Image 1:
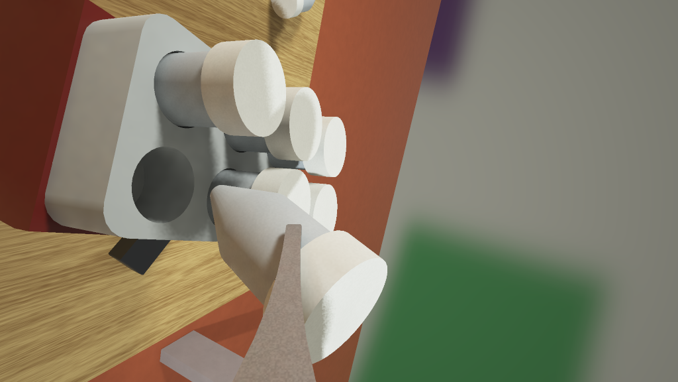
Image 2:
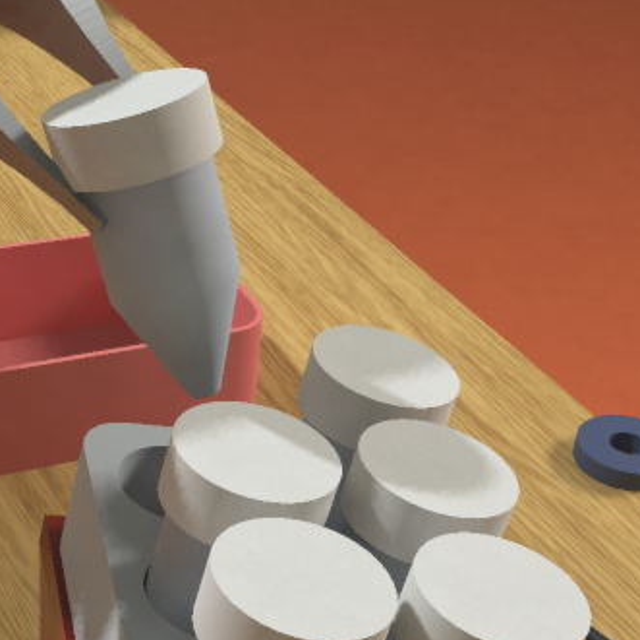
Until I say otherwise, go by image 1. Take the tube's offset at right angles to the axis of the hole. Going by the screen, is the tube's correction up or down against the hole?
The correction is up on the screen.
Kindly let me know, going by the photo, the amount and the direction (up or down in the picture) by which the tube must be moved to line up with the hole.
Up, 1 mm
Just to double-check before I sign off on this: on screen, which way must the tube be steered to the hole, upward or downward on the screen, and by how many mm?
Upward, 1 mm
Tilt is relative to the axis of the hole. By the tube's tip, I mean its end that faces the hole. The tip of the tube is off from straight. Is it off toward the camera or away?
away
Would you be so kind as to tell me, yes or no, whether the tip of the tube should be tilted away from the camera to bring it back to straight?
No
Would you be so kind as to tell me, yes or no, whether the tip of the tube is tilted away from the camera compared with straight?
Yes
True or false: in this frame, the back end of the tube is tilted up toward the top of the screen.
False
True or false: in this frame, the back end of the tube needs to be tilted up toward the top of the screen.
True
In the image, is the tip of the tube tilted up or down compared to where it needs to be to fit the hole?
up
